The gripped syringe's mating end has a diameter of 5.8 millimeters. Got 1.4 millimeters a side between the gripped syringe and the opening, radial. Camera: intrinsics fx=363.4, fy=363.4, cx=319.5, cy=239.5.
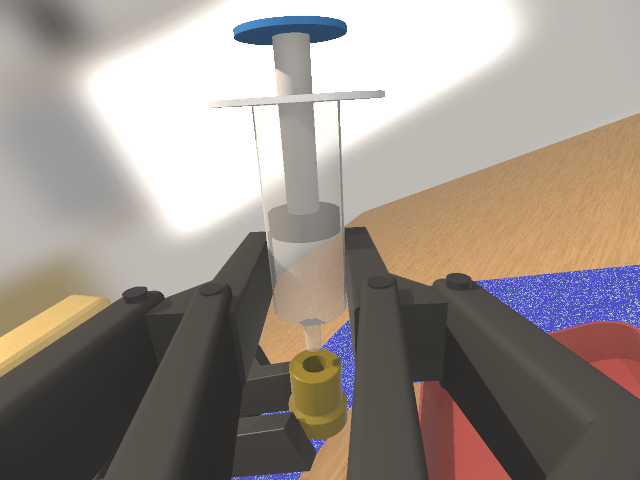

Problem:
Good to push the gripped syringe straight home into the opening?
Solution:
Yes. It's lined up and straight, so push it straight in.
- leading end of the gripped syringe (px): (313, 347)
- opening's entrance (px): (315, 363)
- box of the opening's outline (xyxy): [302, 355, 327, 372]
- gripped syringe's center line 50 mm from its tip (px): (302, 197)
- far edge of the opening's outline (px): (314, 355)
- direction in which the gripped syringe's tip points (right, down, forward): [0.06, 0.94, 0.34]
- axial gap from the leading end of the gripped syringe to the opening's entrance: 7 mm
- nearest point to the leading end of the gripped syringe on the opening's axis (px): (313, 347)
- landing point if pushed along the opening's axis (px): (315, 363)
